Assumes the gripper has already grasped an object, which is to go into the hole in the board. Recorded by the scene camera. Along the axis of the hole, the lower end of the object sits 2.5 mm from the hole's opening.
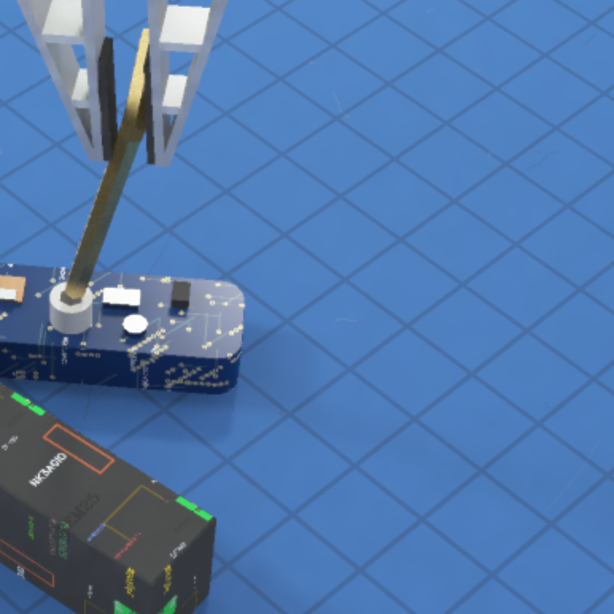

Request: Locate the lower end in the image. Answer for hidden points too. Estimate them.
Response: (74, 290)
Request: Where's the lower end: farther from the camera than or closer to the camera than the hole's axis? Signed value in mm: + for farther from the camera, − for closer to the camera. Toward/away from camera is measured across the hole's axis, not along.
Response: 0.5
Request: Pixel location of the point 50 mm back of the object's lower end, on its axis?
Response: (107, 196)
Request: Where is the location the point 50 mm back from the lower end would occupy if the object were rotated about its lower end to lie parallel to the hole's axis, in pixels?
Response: (75, 165)
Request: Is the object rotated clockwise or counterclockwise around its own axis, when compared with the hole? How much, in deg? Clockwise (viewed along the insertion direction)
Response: clockwise, 4 degrees
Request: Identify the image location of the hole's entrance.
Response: (71, 297)
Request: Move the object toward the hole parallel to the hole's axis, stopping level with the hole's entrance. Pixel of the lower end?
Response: (74, 295)
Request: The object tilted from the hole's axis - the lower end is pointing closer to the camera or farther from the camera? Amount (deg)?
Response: farther, 12 degrees
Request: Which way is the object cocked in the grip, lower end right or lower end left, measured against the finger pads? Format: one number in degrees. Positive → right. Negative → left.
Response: -16
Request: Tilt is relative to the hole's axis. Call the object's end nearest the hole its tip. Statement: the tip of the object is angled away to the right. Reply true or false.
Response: false
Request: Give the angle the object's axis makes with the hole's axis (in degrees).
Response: 16 degrees
